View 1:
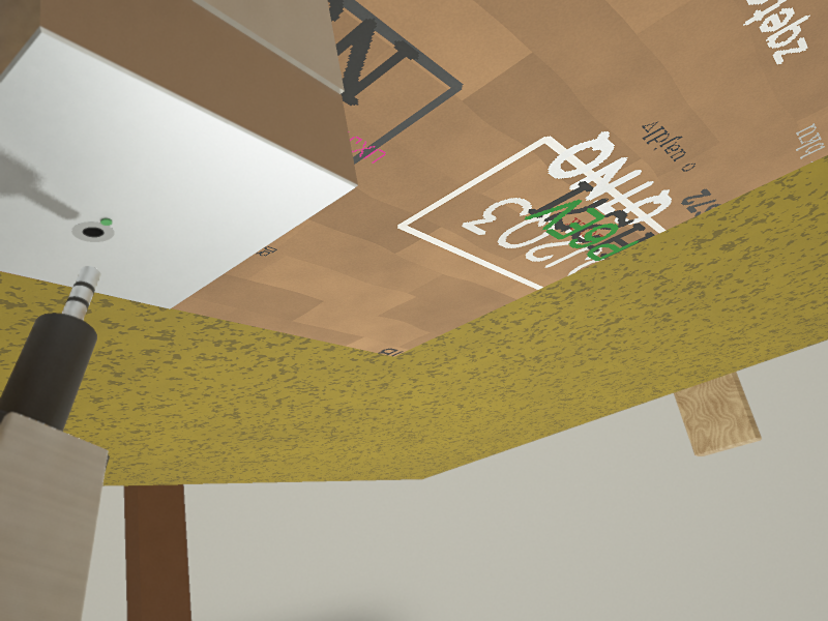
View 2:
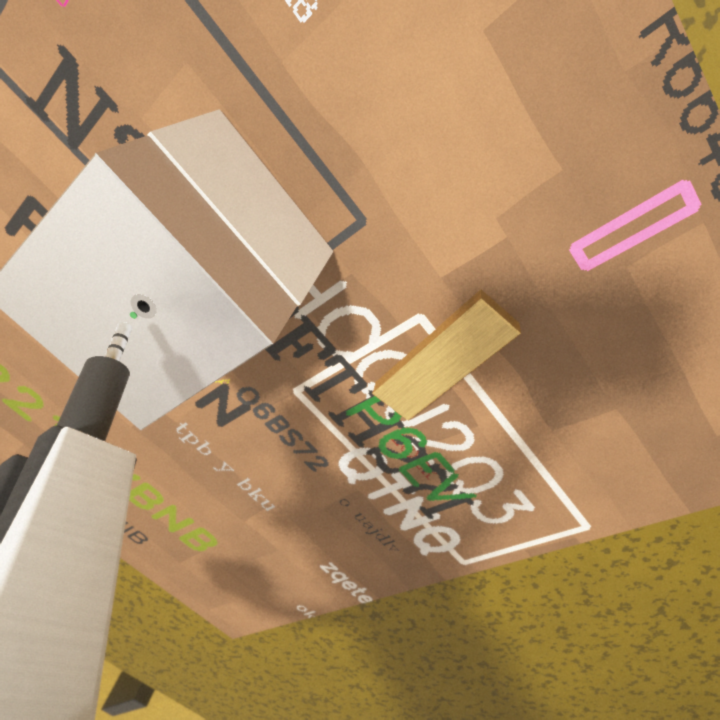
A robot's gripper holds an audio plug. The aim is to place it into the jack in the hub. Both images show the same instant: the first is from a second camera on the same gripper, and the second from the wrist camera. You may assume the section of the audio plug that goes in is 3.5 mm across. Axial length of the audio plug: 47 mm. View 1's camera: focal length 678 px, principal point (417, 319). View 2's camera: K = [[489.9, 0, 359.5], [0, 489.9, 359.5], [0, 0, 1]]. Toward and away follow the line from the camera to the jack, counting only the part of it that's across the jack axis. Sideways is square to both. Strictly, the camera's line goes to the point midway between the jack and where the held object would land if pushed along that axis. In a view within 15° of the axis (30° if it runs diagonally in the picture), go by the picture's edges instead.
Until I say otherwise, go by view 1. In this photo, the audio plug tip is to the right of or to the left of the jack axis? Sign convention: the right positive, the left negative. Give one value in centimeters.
-0.04
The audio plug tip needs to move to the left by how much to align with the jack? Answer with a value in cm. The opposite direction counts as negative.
-0.04
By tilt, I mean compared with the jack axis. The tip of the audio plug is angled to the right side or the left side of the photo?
It is angled to the right side.
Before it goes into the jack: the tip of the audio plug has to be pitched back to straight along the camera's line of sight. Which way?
Toward the lens
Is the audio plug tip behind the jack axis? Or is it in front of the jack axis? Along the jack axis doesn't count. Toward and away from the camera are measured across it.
in front
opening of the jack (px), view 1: (93, 232)
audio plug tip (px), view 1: (91, 270)
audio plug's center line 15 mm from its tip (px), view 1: (64, 335)
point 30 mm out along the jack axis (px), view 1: (94, 383)
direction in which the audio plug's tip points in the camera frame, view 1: [0.00, -0.78, 0.63]
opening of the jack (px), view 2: (143, 306)
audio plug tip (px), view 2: (125, 325)
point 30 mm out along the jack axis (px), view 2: (67, 370)
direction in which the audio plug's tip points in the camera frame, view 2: [0.00, -0.78, 0.63]
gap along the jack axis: 0.86 cm
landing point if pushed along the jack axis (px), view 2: (144, 309)
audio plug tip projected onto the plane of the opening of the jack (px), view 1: (91, 229)
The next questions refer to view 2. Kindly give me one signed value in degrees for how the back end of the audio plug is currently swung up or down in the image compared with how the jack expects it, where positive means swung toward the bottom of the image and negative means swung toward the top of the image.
+20°
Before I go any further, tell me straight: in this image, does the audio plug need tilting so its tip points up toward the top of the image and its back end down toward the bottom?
No
